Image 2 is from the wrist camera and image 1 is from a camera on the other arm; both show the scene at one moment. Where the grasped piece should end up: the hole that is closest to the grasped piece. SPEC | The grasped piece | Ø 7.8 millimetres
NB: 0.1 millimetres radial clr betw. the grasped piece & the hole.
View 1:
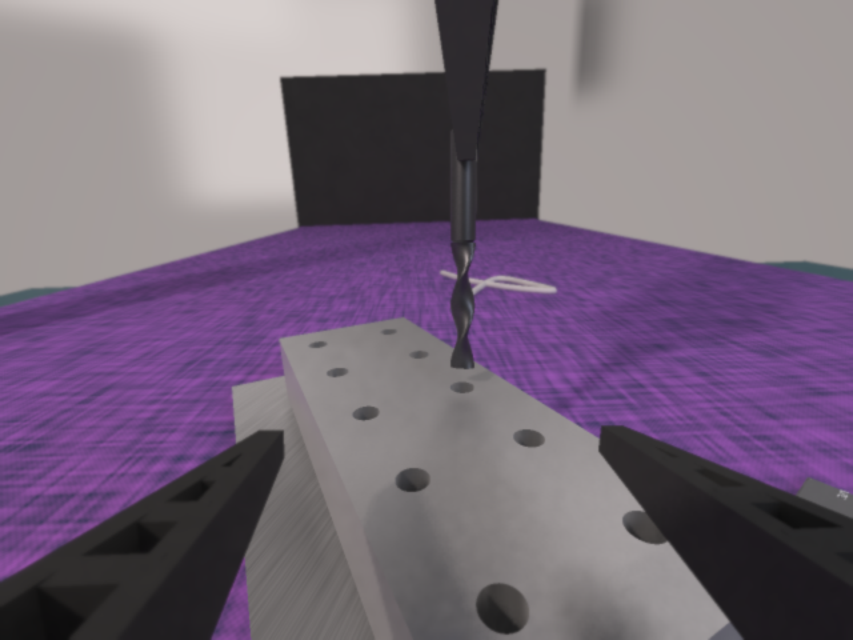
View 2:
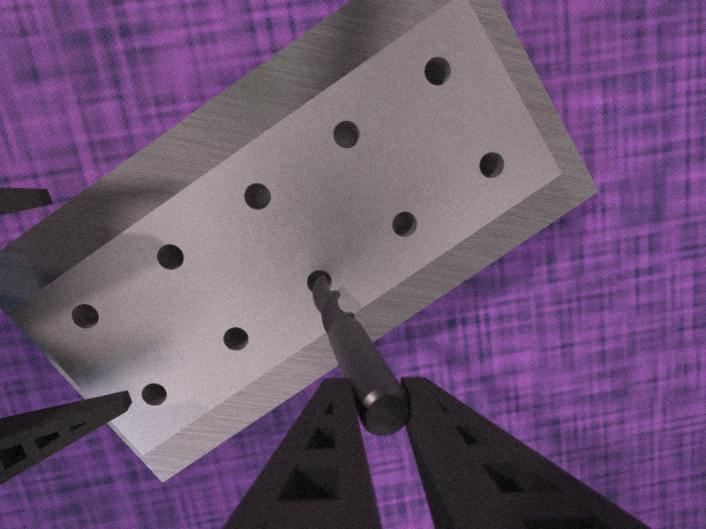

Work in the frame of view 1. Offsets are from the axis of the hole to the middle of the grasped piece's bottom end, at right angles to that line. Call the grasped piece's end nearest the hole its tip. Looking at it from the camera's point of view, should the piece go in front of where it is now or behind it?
front
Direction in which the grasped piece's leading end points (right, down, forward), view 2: [-0.20, -0.20, 0.96]

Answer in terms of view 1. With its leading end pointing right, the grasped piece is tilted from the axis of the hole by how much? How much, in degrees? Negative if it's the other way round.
-1
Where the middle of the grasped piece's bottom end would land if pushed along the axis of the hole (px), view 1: (462, 386)
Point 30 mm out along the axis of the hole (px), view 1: (461, 298)
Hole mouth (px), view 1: (462, 387)
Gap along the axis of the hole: 7 mm
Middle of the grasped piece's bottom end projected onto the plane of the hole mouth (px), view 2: (321, 282)
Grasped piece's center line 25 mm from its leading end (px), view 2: (334, 312)

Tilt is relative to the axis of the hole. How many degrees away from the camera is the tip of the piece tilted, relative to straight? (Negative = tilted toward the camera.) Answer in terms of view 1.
-7°

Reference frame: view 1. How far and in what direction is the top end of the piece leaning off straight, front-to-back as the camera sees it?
7° away from the camera
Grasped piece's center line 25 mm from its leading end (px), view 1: (462, 290)
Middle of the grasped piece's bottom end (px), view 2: (321, 287)
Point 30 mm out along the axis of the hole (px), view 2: (319, 310)
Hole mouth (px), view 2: (319, 282)
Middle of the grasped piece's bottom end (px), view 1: (462, 367)

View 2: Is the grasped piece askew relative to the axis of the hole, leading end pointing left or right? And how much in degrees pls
7° left

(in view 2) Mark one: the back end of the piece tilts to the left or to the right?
right
